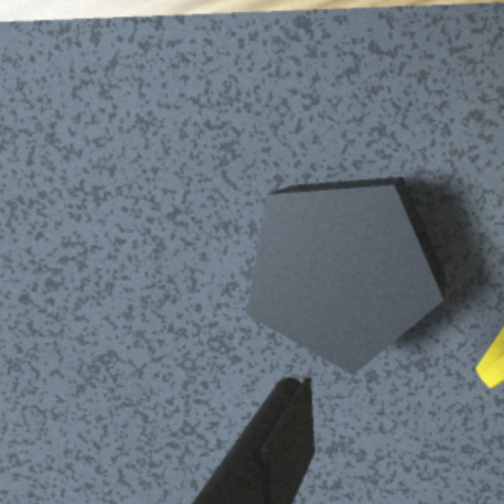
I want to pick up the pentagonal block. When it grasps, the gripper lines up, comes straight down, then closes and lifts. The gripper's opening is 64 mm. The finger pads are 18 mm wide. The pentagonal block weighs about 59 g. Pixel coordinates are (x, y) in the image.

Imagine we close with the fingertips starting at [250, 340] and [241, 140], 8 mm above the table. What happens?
A finger catches its edge, and pushes it aside.
